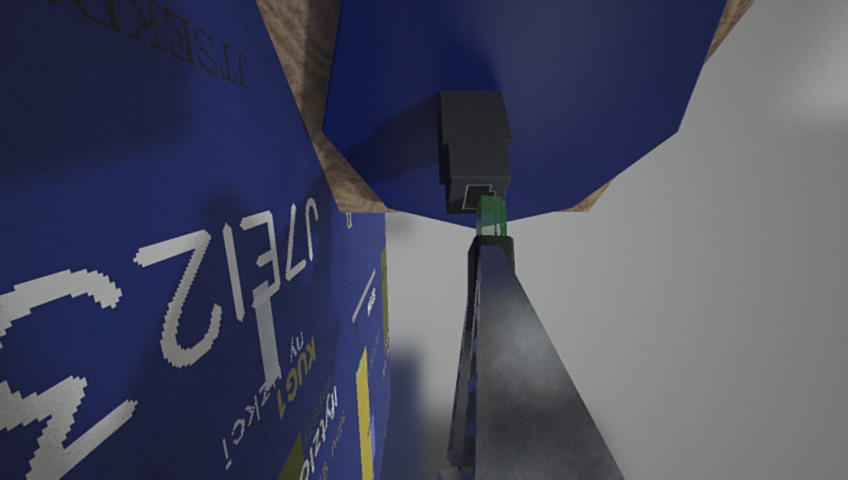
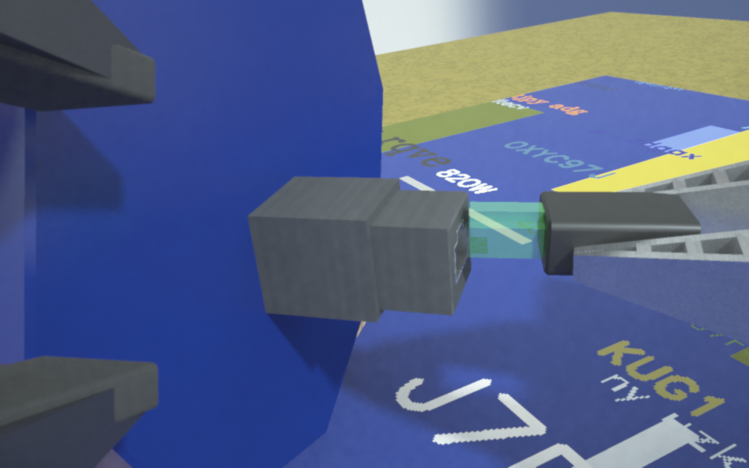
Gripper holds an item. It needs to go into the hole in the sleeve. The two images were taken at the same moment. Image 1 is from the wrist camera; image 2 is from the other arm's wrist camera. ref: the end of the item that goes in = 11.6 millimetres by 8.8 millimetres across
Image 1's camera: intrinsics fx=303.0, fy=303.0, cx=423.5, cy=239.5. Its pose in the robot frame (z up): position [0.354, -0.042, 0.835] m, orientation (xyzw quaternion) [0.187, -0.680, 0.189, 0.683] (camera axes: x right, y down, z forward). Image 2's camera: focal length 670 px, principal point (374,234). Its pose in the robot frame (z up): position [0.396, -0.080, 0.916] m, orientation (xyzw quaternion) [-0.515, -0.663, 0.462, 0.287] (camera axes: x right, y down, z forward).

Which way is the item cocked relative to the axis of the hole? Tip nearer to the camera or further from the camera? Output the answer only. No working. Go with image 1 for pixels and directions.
nearer
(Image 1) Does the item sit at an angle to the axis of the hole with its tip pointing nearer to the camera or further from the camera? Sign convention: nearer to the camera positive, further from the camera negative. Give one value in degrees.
10
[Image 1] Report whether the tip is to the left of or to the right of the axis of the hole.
right
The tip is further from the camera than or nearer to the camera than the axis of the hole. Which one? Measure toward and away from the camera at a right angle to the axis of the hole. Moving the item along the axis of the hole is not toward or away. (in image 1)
further
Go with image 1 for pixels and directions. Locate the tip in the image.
(487,203)
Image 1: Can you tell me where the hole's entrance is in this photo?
(476,197)
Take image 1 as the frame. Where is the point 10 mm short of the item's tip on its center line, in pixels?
(488,230)
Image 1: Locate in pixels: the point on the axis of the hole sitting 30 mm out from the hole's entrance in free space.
(486,278)
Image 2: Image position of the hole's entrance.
(461,251)
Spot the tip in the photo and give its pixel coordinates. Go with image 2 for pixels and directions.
(468,230)
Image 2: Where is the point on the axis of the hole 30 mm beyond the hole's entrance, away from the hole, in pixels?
(613,259)
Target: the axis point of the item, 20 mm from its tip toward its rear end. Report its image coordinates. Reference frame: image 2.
(567,232)
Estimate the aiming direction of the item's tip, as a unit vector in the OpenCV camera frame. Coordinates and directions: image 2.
[-0.99, -0.02, 0.13]
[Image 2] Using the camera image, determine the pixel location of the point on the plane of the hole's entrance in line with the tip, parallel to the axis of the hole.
(462,230)
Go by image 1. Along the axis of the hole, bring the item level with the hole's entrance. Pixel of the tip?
(487,200)
